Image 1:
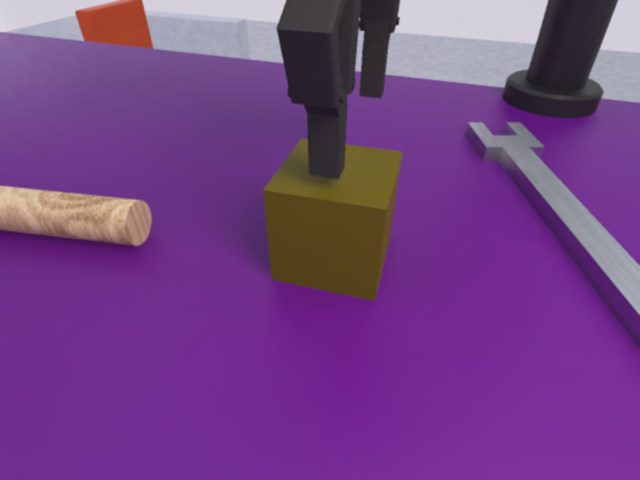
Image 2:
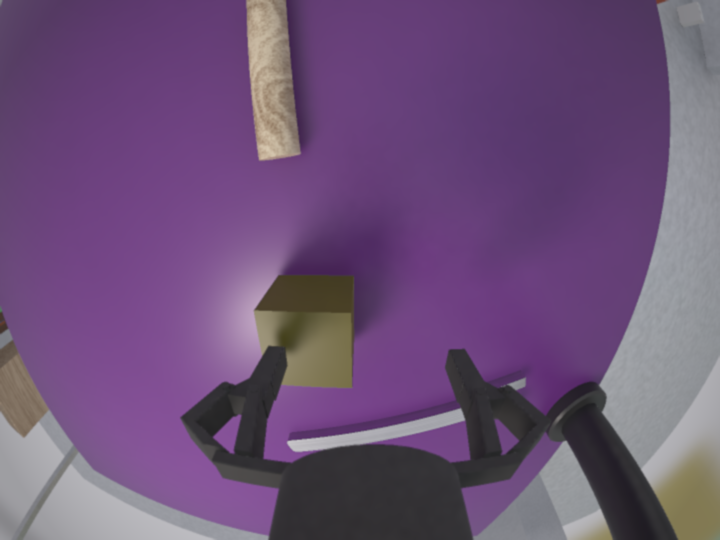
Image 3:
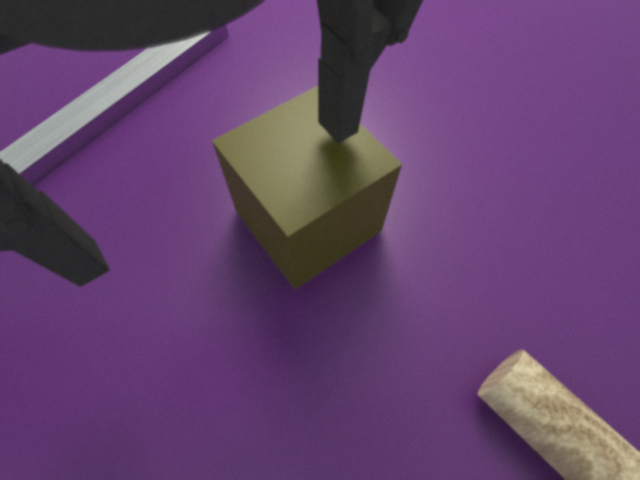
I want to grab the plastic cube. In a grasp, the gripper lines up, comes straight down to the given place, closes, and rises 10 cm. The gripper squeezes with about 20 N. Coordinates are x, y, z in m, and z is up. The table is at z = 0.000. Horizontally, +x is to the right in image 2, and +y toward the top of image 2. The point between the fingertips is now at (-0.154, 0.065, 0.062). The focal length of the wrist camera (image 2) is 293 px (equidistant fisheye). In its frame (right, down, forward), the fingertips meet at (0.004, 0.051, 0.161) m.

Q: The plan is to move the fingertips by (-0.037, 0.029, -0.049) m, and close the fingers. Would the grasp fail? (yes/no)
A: no
